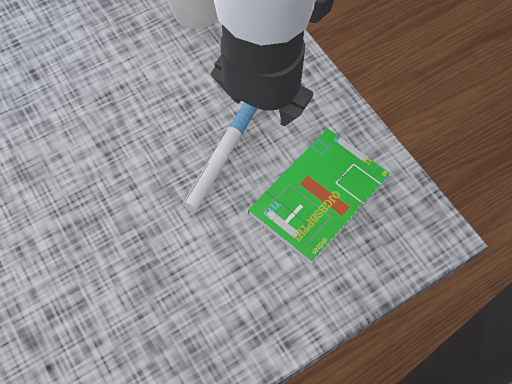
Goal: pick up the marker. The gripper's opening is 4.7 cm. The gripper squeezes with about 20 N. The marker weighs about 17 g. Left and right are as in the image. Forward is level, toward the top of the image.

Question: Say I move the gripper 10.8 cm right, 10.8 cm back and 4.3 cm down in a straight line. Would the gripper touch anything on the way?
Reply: No.
